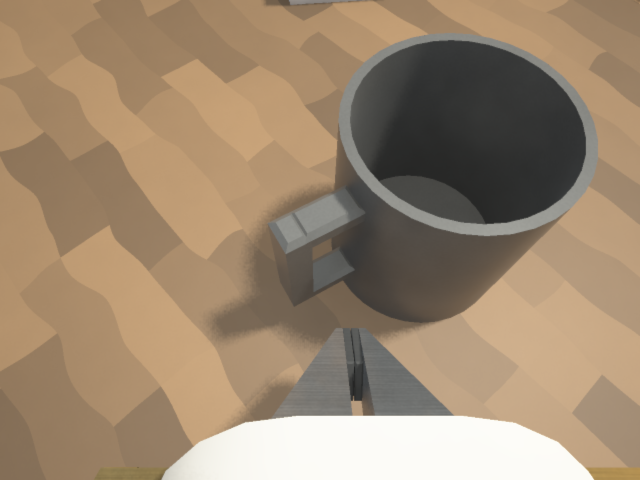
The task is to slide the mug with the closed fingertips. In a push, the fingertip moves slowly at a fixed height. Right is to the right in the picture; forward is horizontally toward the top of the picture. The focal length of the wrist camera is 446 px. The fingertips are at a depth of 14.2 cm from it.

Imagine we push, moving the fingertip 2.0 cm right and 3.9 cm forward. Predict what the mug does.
It slides along with almost no turn.

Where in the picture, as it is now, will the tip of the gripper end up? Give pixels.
(403, 236)

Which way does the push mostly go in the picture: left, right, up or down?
up

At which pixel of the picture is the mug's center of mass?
(417, 210)

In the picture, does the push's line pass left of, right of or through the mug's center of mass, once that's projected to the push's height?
Through it
